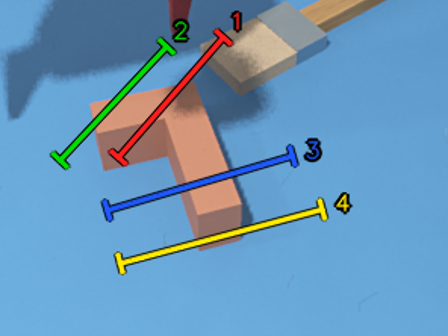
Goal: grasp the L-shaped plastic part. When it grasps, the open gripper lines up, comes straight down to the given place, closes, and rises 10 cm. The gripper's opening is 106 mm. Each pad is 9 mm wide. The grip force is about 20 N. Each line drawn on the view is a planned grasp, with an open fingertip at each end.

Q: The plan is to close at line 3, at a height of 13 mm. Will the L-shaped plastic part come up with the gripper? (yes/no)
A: yes
